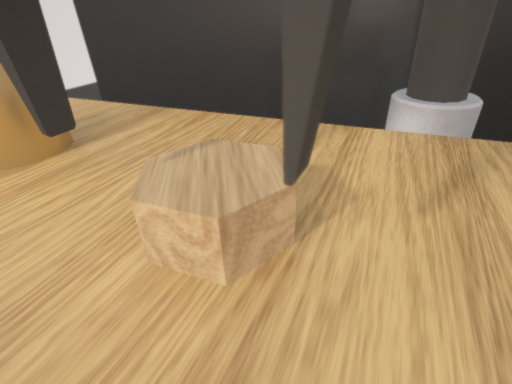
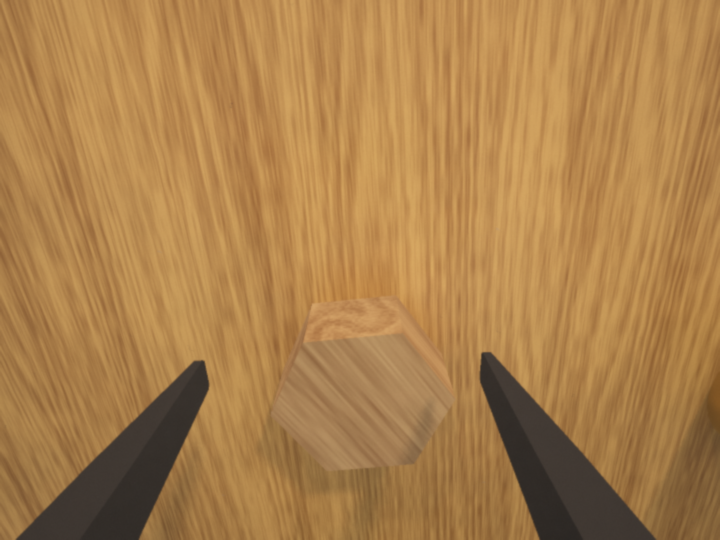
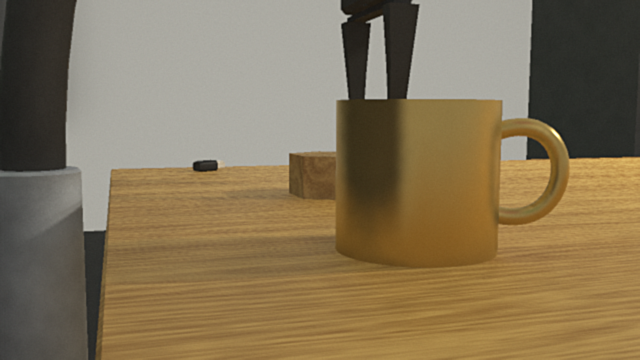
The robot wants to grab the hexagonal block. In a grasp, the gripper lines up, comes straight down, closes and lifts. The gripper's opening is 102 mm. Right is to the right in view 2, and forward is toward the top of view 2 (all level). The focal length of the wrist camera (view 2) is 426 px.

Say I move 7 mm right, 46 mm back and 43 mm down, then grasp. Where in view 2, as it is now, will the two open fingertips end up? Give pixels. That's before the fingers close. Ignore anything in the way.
(260, 397) and (461, 391)

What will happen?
It's held firmly, and lifts cleanly.
